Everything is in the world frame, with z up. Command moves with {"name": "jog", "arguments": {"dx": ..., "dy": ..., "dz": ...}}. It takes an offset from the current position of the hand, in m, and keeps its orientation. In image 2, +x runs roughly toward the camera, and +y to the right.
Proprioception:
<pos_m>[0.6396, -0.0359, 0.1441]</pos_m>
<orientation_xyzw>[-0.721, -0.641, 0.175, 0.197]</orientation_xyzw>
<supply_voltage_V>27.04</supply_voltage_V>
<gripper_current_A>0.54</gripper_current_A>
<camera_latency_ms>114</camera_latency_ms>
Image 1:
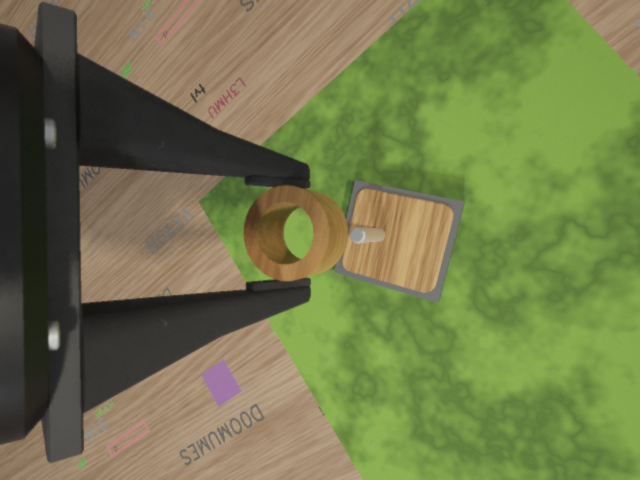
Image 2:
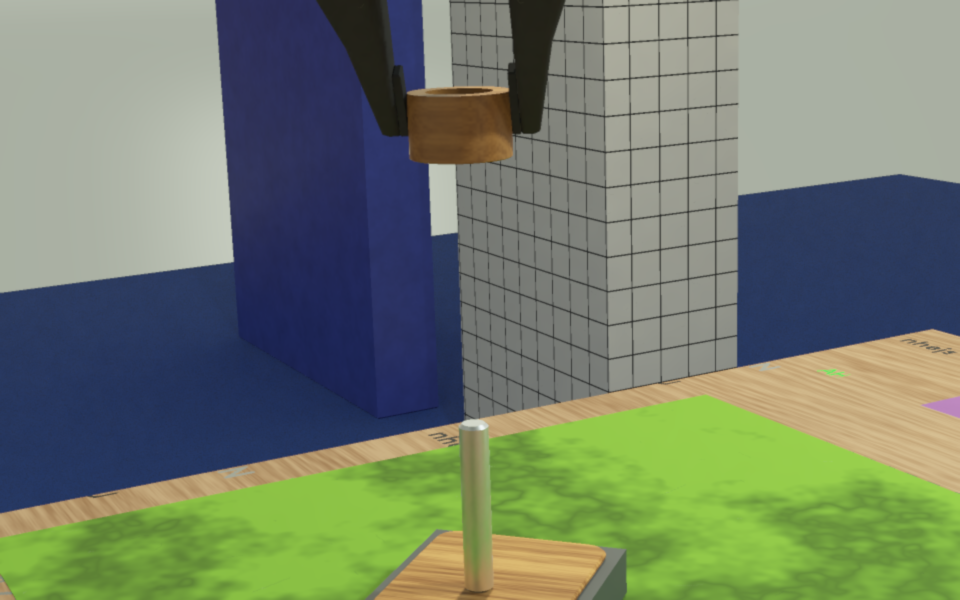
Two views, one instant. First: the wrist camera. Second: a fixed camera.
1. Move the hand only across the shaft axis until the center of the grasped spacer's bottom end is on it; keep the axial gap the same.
{"name": "jog", "arguments": {"dx": 0.0048, "dy": 0.0007, "dz": 0.0000}}
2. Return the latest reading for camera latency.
114 ms
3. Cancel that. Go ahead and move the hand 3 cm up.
{"name": "jog", "arguments": {"dx": 0.0000, "dy": 0.0000, "dz": 0.0300}}
